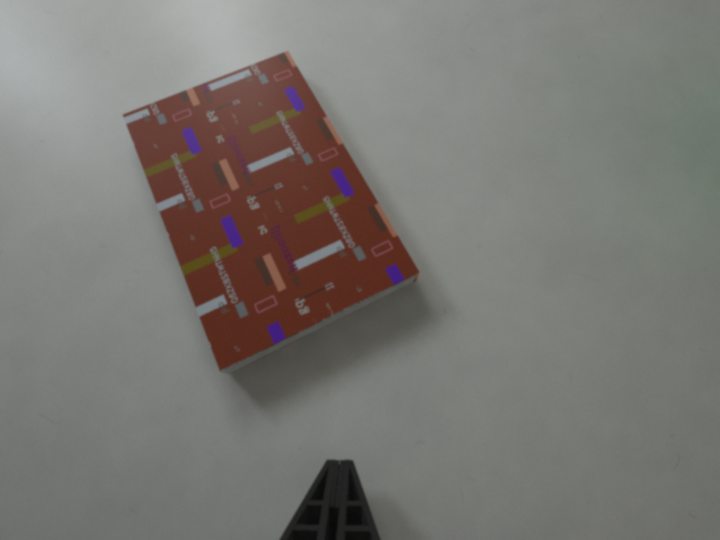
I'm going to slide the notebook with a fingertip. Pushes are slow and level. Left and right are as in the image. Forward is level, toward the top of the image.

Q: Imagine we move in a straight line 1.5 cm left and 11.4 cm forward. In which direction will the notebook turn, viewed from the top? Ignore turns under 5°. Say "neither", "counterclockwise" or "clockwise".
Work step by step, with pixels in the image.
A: The push goes from (339, 479) to (313, 219).
In the image, it goes mostly up.
The center of mass is at (262, 193).
The push's line passes right of the center of mass.
Pushing up, right of the center of mass, turns it counterclockwise.
Answer: counterclockwise

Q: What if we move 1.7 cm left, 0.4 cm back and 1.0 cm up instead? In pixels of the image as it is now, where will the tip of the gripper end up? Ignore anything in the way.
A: (292, 495)
